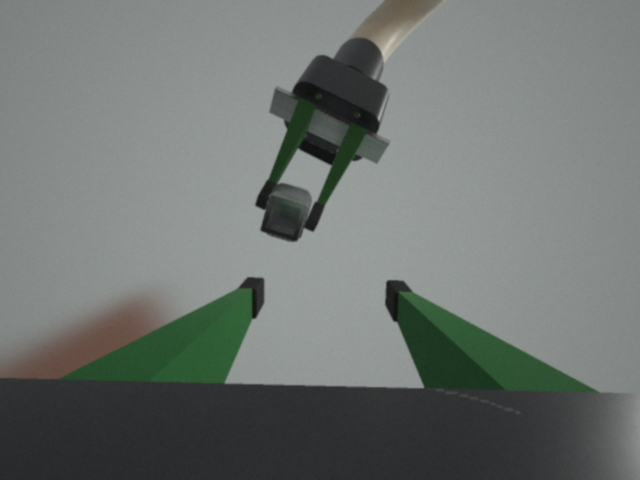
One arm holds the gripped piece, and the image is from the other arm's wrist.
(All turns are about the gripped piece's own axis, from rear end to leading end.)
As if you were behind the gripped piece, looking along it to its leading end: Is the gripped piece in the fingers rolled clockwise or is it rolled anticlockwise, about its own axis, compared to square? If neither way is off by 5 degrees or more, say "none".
Clockwise

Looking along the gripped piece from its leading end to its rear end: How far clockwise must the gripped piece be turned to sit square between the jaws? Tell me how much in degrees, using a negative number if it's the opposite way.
8
